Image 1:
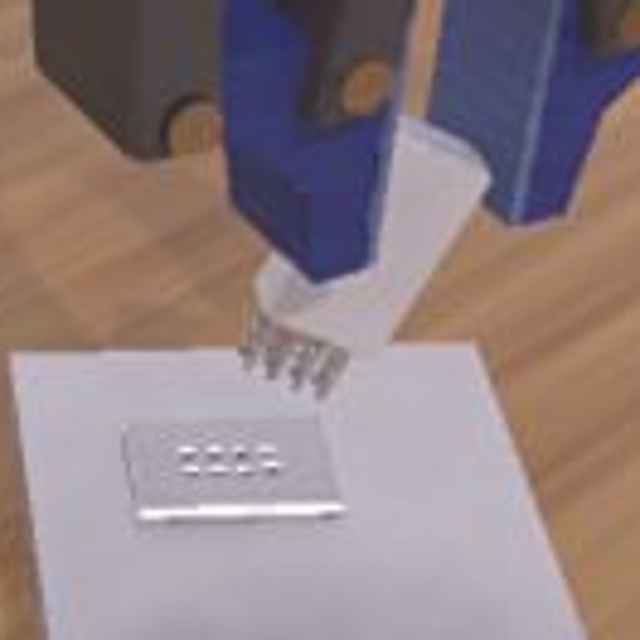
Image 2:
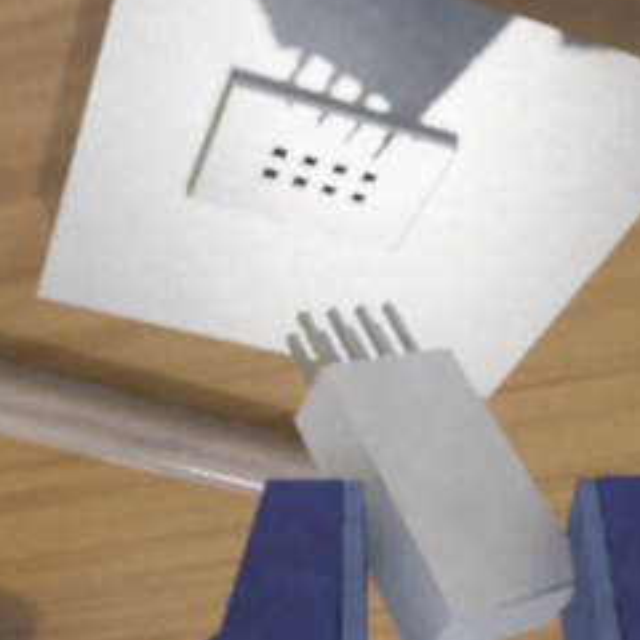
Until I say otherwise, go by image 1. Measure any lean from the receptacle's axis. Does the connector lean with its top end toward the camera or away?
away

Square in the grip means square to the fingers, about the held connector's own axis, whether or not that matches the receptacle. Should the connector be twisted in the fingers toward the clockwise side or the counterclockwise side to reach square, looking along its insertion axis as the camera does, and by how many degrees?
the counterclockwise side, 25 degrees

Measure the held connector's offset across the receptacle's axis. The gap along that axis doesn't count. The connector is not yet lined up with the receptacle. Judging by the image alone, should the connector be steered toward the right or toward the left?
Toward the left

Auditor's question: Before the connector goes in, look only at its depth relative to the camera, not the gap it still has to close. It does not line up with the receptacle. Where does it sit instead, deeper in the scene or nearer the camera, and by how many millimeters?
Nearer the camera, 1.9 mm

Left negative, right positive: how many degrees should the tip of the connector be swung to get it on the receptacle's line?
23°

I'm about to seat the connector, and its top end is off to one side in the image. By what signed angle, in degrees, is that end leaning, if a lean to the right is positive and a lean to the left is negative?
23°
